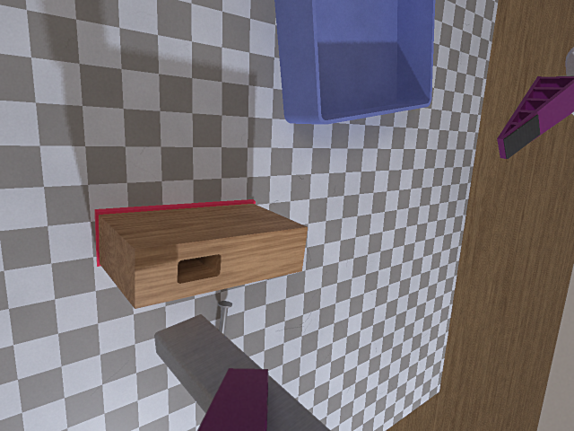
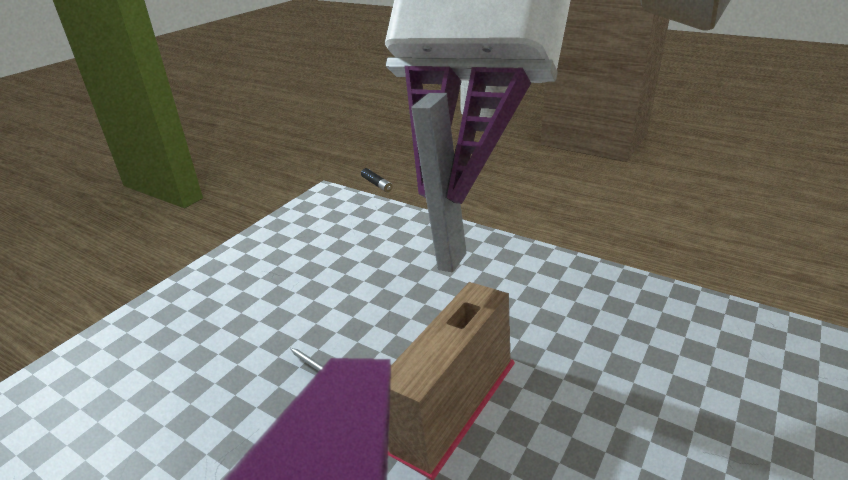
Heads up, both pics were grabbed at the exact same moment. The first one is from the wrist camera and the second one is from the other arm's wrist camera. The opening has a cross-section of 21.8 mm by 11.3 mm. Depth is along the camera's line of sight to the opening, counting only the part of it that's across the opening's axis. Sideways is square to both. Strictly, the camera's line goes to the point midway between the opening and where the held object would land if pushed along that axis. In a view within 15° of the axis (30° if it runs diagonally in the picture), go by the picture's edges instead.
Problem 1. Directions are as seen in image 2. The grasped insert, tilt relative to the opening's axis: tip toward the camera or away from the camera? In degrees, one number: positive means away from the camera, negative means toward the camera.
1
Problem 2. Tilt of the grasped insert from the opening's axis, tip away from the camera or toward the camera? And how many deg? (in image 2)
1° away
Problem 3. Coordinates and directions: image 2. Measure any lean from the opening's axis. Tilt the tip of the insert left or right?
Left
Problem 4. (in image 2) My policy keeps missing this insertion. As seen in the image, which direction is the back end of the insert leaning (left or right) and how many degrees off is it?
Left, 2 degrees
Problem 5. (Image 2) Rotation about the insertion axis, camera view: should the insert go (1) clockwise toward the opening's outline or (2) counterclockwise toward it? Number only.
1
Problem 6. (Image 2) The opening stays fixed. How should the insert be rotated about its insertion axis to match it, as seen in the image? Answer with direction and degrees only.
clockwise 7 degrees
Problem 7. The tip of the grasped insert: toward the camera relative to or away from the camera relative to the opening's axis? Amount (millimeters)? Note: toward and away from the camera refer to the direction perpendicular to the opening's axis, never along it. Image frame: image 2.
24.7 mm away
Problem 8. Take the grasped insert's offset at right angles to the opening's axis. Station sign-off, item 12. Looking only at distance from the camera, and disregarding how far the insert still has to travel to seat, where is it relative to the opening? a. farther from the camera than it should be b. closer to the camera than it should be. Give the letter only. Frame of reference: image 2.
a
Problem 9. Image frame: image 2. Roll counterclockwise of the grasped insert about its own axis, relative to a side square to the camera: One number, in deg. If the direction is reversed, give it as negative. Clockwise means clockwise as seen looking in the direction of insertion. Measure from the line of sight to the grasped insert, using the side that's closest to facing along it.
-29
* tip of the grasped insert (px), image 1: (180, 333)
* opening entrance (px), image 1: (199, 268)
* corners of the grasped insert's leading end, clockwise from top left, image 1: (153, 333), (202, 313), (203, 334), (156, 355)
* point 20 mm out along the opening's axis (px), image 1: (221, 285)
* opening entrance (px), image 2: (463, 315)
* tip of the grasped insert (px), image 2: (452, 260)
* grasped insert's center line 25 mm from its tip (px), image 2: (447, 224)
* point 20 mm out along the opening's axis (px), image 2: (461, 286)
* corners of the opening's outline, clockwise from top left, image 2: (464, 301), (482, 307), (462, 329), (445, 323)
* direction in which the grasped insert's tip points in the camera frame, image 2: [0.15, 0.83, 0.53]
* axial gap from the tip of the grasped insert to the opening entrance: 20.9 mm
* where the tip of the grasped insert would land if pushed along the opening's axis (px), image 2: (454, 289)
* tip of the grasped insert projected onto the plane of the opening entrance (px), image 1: (159, 310)
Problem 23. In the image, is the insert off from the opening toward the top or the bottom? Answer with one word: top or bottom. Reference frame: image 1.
bottom
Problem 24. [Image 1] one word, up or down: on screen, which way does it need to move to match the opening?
up
